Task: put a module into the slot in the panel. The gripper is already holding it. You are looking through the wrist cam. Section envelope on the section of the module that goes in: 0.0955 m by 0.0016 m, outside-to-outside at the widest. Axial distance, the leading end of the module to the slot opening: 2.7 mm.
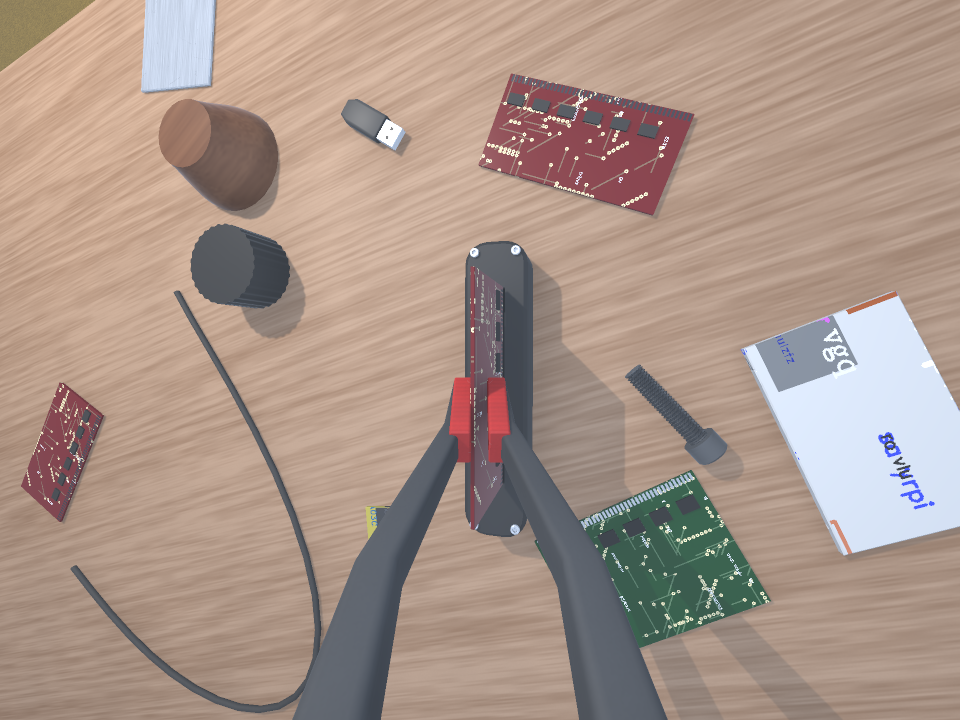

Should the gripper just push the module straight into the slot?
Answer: Yes. It's lined up and straight, so push it straight in.
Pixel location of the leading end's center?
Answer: (501, 386)
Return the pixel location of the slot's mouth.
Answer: (502, 385)
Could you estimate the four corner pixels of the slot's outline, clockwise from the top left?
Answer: (500, 291), (504, 291), (504, 479), (499, 479)
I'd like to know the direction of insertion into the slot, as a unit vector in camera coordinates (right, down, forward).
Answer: [0.25, -0.01, 0.97]
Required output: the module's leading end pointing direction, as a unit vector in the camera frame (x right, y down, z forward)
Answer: [0.26, -0.01, 0.97]
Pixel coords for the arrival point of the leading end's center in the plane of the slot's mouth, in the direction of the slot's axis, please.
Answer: (502, 385)
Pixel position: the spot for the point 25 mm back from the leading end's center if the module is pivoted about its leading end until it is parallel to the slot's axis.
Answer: (489, 391)
